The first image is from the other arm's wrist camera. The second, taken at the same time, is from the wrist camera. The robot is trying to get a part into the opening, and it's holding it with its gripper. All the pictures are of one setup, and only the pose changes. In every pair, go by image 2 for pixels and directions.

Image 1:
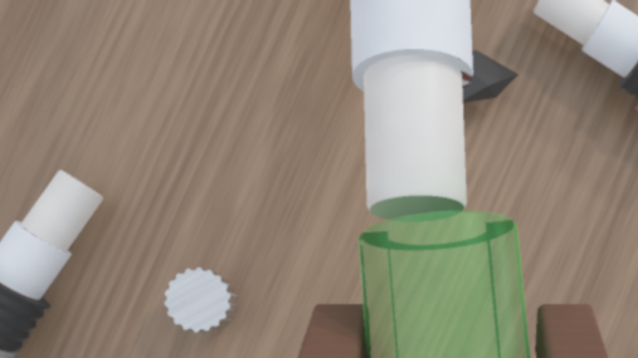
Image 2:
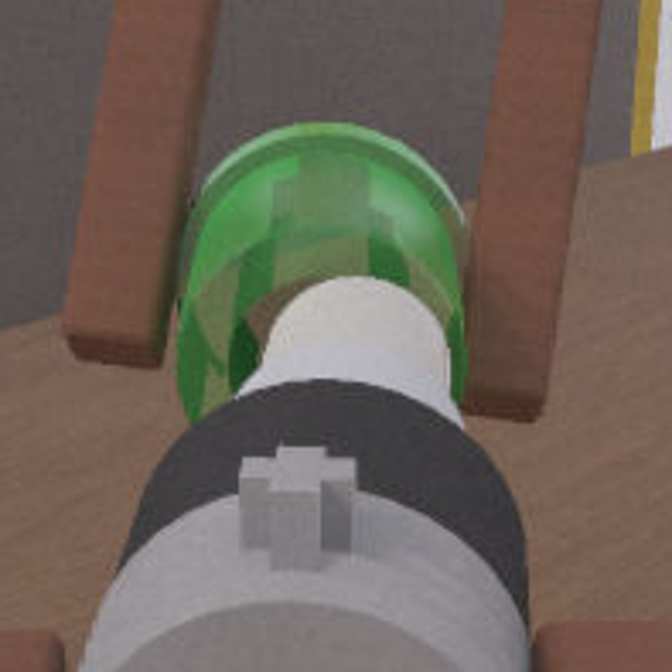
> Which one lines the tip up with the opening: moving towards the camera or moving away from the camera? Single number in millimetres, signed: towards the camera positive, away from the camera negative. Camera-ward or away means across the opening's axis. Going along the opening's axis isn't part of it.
-1.6
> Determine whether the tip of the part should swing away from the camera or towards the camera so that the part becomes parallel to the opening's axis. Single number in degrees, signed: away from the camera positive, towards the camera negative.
0
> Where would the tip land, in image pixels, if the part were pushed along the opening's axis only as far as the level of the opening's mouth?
[357, 349]

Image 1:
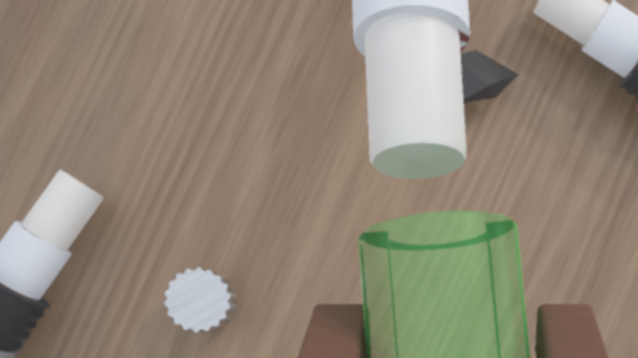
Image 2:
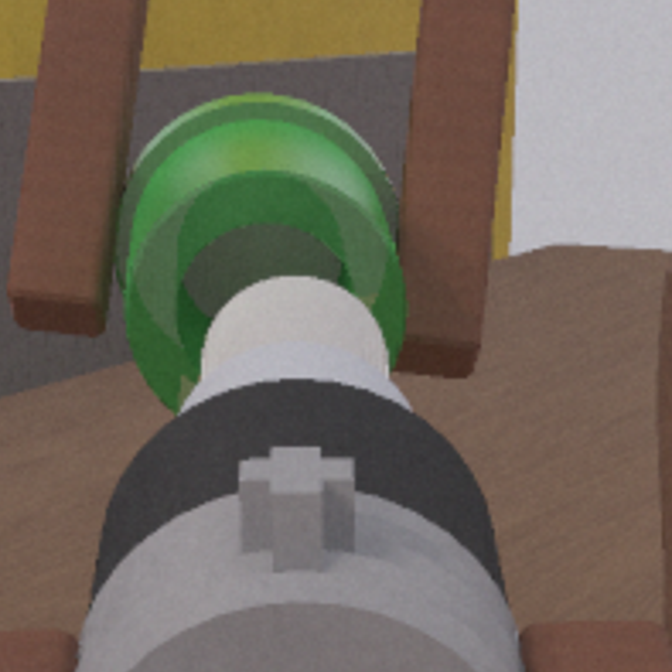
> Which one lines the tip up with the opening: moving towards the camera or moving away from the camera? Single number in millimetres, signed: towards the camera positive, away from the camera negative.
1.0
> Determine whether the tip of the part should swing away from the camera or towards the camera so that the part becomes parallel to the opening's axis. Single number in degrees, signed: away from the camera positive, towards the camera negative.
3
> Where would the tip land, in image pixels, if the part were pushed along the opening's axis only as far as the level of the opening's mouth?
[289, 323]

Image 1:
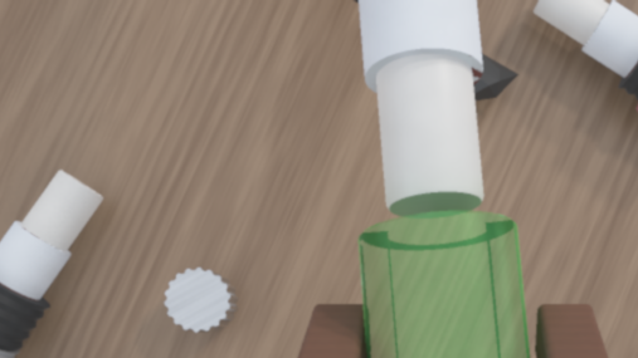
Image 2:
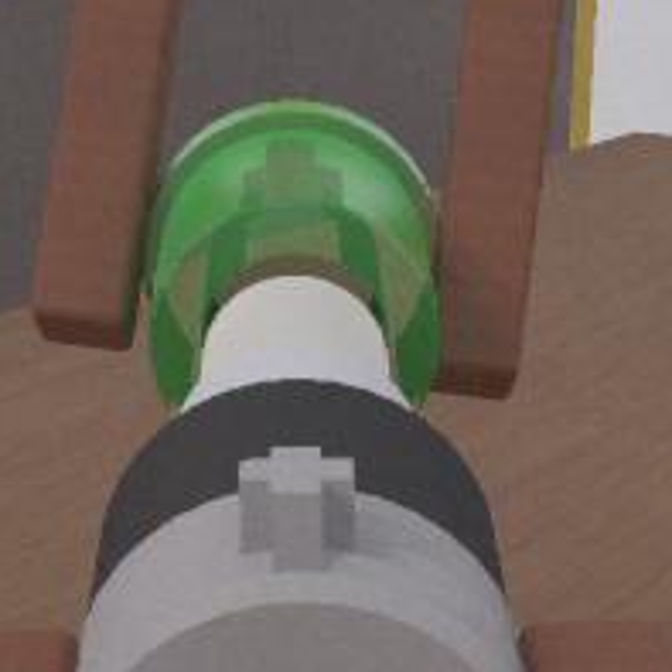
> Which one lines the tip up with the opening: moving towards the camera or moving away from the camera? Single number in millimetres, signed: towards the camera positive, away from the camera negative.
0.0
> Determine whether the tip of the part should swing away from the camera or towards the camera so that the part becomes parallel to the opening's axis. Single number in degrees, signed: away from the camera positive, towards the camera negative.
0
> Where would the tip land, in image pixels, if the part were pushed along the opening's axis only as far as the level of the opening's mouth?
[294, 345]

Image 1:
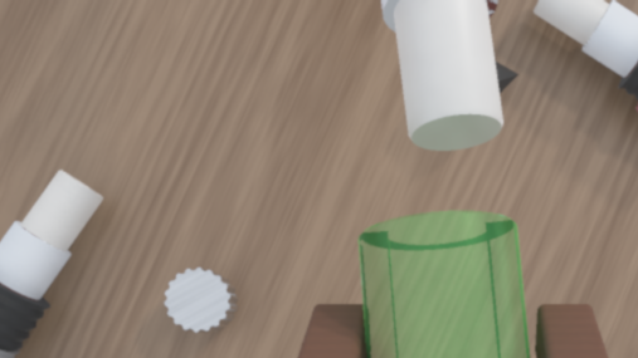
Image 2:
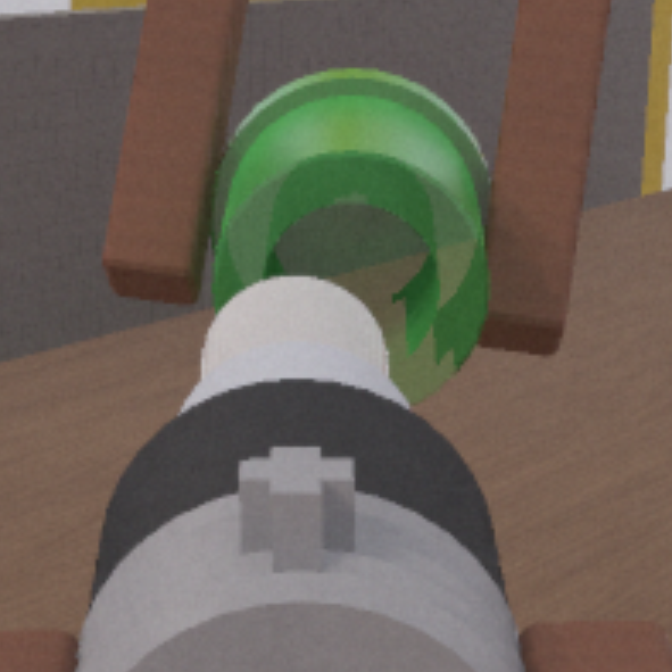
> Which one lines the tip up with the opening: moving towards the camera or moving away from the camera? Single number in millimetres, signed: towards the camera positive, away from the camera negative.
1.2
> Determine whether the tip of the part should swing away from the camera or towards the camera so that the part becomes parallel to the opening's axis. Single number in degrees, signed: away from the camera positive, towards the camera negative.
1
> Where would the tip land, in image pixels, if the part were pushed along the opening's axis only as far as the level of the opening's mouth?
[300, 303]
